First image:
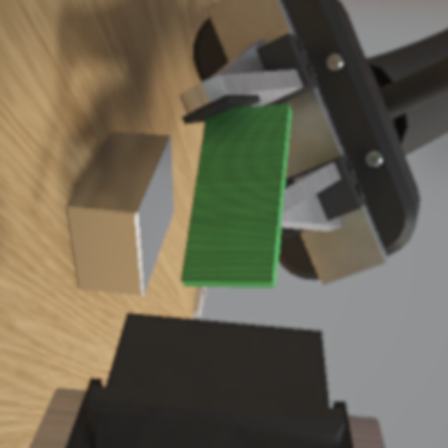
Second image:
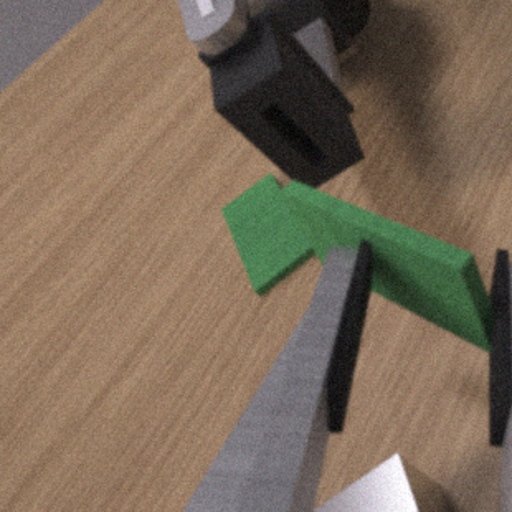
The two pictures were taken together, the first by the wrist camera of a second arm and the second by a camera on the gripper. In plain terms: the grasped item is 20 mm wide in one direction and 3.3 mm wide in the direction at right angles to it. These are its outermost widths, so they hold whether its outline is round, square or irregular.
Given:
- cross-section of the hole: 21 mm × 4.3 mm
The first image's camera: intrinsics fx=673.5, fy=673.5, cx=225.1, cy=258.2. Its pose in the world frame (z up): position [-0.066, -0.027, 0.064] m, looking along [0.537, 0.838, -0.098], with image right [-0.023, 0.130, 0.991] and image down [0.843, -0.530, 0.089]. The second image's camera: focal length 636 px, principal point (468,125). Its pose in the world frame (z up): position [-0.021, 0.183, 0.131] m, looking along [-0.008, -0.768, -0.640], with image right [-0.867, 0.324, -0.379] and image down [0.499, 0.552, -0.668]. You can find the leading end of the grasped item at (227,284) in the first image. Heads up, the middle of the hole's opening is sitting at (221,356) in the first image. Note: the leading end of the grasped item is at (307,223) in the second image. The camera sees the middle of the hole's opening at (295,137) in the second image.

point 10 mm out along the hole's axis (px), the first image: (224,322)
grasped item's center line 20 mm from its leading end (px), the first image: (237,201)
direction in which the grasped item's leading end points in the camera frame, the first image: [-0.11, 0.91, -0.40]
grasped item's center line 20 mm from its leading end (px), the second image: (375,256)
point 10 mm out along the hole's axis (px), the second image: (303,166)
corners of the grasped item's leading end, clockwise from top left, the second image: (279,190), (292,179), (332,253), (321,264)
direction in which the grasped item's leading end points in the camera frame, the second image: [-0.76, -0.18, 0.63]
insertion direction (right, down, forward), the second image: [-0.35, -0.60, 0.72]
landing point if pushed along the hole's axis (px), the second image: (288,142)
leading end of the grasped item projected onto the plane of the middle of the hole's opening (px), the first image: (219,365)

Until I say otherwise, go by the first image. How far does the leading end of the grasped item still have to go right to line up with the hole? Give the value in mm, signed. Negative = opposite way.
0.1

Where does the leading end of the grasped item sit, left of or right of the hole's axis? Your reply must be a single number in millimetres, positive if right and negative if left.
-0.1

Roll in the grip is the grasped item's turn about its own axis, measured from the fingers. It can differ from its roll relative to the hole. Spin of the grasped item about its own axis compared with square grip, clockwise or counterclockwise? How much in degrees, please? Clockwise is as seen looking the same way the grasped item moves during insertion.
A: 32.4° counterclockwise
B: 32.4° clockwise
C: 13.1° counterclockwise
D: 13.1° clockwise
A

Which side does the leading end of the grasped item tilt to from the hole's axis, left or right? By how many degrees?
1.5° left

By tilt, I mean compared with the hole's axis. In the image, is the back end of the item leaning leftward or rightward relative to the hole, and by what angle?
Rightward, 1.5°

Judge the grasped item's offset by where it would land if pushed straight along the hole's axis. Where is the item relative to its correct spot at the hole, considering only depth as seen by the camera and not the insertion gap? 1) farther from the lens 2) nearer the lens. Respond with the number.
1

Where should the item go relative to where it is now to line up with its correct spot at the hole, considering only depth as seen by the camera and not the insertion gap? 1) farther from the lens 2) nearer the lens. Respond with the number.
2

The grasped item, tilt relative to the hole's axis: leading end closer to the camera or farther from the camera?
farther

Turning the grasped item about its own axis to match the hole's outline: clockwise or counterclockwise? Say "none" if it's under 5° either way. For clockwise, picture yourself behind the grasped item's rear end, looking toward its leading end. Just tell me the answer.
counterclockwise
